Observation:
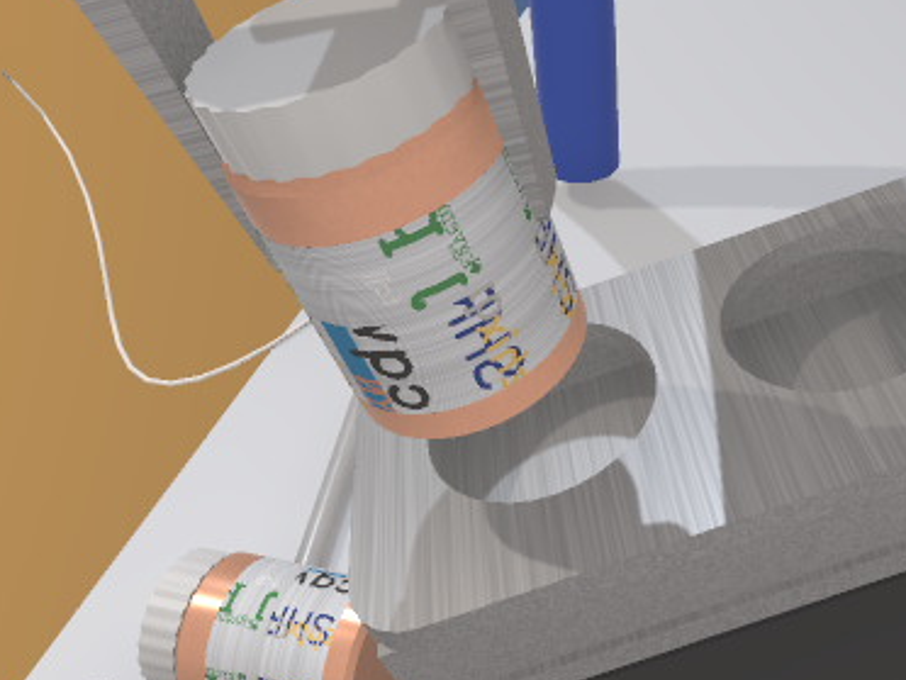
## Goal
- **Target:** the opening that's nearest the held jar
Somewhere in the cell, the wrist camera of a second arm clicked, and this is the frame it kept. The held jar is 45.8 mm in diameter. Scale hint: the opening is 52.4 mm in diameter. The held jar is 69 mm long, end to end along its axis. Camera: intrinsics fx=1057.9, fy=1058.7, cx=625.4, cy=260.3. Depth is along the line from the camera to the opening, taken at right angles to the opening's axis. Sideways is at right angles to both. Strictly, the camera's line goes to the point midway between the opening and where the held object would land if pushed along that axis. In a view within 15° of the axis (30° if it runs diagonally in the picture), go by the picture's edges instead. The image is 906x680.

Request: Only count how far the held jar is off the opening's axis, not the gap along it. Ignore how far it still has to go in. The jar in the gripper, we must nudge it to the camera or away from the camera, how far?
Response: Away from the camera, 11.4 mm.

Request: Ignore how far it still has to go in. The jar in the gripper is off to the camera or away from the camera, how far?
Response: To the camera, 11.4 mm.

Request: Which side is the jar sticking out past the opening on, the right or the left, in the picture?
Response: left

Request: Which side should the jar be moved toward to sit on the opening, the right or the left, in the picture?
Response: right
